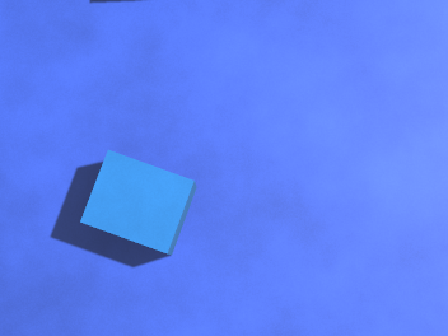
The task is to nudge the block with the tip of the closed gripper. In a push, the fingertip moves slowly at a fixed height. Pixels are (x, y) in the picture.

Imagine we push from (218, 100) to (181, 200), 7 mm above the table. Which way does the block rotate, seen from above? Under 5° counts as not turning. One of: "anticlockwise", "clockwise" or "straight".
clockwise
